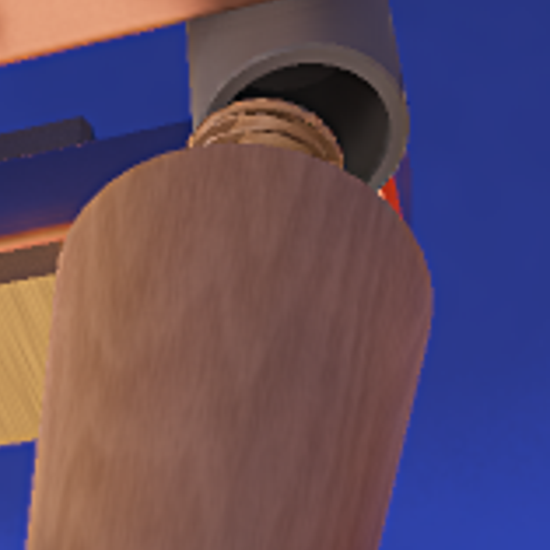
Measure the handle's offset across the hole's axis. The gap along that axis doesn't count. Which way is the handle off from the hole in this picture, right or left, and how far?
Left, 3.8 mm

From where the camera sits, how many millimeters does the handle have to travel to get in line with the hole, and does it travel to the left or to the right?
3.8 mm, to the right

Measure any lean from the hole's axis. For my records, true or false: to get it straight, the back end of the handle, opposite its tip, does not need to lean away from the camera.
False

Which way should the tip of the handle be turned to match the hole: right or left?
Left
